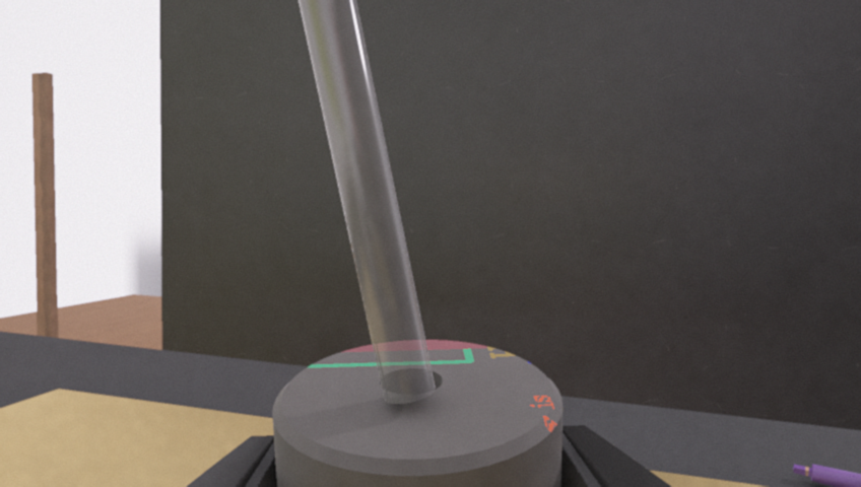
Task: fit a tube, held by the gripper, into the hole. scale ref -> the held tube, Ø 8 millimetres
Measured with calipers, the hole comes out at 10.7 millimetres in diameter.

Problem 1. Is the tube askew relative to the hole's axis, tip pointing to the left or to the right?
Right

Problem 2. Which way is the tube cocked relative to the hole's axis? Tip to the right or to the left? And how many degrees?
10° right

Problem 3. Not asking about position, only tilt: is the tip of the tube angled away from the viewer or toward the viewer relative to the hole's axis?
Toward

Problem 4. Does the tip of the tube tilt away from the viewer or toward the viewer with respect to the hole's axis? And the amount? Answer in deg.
5° toward

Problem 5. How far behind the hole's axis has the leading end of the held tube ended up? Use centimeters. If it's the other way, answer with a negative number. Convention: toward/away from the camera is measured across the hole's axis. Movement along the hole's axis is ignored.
-0.9

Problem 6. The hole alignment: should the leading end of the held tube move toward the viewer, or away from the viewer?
Away

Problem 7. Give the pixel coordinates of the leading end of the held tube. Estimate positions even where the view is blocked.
[409, 392]

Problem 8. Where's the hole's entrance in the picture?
[411, 380]

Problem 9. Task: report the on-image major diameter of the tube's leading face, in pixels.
52

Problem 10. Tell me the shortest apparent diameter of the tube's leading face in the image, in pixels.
18

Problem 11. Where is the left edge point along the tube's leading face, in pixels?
[384, 398]

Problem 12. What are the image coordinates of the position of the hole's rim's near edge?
[411, 394]

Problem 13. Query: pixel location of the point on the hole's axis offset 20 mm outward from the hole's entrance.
[408, 265]

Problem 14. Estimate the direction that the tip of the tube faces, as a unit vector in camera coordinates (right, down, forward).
[0.19, 0.98, 0.10]

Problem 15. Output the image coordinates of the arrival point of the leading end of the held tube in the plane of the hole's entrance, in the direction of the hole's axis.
[409, 404]
